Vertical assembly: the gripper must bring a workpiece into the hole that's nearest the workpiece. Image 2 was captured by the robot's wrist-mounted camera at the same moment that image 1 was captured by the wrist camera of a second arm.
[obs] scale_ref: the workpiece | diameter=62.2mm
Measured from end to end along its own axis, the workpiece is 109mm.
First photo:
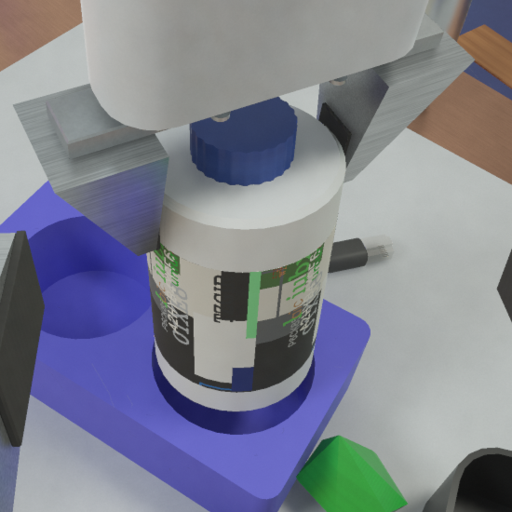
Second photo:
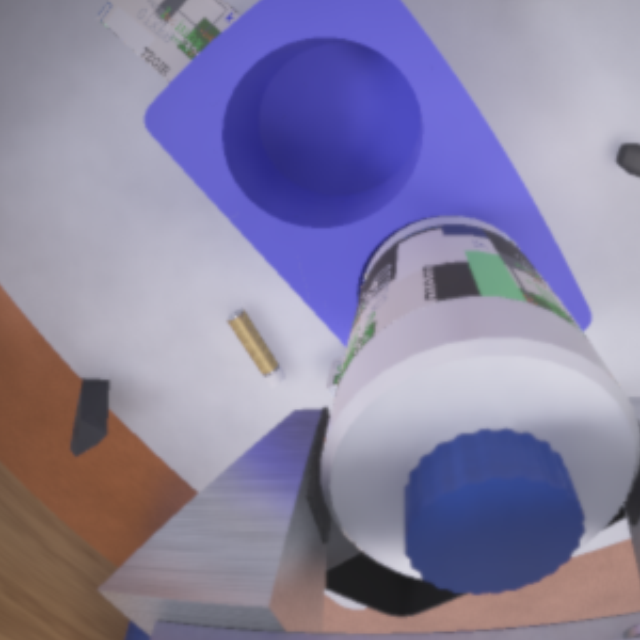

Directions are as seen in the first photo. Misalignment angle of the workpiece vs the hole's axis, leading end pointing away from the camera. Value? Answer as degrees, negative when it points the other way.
-6
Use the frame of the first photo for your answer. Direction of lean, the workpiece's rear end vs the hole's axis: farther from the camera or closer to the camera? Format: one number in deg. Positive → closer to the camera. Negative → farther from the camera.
-6
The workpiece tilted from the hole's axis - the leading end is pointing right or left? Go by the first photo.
Right
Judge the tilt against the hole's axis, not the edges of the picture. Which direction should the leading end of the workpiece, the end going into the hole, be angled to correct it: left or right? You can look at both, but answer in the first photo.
left
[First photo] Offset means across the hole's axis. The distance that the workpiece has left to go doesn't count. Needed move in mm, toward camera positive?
2.6 mm
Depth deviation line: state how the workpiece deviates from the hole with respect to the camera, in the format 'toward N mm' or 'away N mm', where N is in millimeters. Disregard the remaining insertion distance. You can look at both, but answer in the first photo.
away 2.6 mm
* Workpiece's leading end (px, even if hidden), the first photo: [233, 345]
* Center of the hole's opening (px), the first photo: [233, 357]
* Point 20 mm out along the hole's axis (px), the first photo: [237, 331]
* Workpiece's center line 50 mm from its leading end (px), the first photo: [237, 259]
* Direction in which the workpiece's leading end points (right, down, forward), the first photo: [0.01, 0.69, 0.73]
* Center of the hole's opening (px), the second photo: [445, 299]
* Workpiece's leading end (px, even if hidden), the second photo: [449, 299]
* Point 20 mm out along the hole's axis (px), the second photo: [449, 327]
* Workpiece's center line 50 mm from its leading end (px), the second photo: [463, 368]
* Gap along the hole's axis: 4.9 mm
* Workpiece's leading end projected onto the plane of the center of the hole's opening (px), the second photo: [448, 293]
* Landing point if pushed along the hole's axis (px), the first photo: [233, 351]
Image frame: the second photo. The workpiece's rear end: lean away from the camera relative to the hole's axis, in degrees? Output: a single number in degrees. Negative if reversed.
-7
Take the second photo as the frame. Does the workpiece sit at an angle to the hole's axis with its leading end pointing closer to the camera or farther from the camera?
Farther
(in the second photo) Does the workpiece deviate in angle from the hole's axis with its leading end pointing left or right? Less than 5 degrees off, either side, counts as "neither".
neither
